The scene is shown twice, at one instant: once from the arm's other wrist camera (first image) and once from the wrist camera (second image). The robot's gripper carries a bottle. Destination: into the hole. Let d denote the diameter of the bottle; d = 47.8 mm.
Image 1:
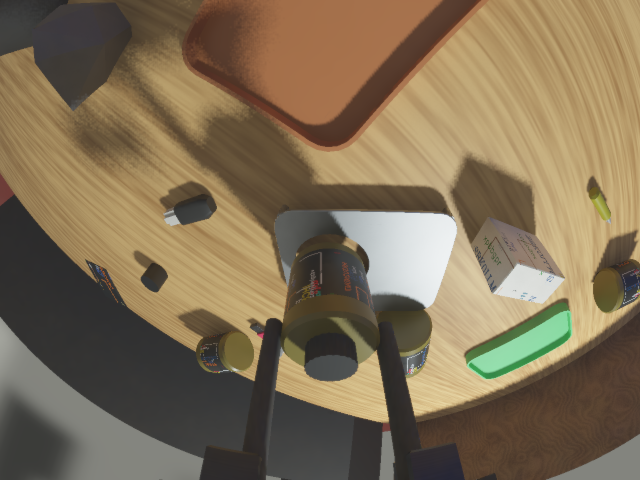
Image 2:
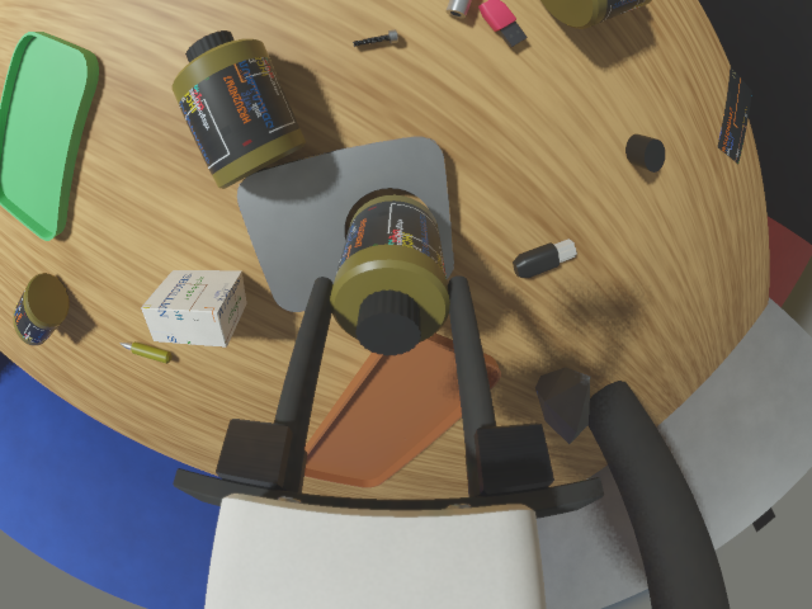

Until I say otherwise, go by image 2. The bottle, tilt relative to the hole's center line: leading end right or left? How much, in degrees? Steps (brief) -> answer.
Leading end at [394, 234]
50 mm back along its center line: [390, 295]
If it were straight, that would be at [405, 280]
The difference has a component of 18.4 px left
At about 2.46 px/mm, that's 18.4 / 2.46 = 7.5 mm
Its rear end leans asin(7.5 / 50) = 9° that way, so its leading end points right
=> Right, 9°
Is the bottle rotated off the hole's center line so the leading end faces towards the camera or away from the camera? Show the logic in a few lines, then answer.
Leading end at [394, 234]
50 mm back along its center line: [390, 295]
If it were straight, that would be at [405, 280]
The difference has a component of 12.7 px away from the camera
At about 2.08 px/mm, that's 12.7 / 2.08 = 6.1 mm
Its rear end leans asin(6.1 / 50) = 7° that way, so its leading end points towards the camera
=> Towards
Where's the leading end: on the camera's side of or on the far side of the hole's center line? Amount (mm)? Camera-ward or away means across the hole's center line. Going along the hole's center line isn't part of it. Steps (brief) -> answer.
Image 2: leading end at [394, 234], hole at [389, 231]
Image 1: leading end at [327, 272], hole at [331, 264]
Let g be the gap along the axis, d the offset away from image 2's camera, and s the offset to the right in image 2
s ≈ 2.3 mm
In image 2 it looks 2.0 mm out along the axis: 0.37 g + 0.93 d - 0.02 s = 2.0
In image 1 it looks 5.4 mm out along the axis: 0.69 g - 0.71 d + 0.14 s = 5.4
Solving: g = 6.8 mm, d = -0.5 mm
=> Camera's side, 0.5 mm
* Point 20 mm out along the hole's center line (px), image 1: [328, 286]
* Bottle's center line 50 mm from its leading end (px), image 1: [329, 332]
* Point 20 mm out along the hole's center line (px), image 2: [392, 245]
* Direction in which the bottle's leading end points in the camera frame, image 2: [0.00, -0.68, 0.73]
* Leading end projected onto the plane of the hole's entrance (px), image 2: [393, 229]
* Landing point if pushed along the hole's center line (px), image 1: [328, 265]
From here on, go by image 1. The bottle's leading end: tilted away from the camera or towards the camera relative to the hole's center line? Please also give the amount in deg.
Away, 9°
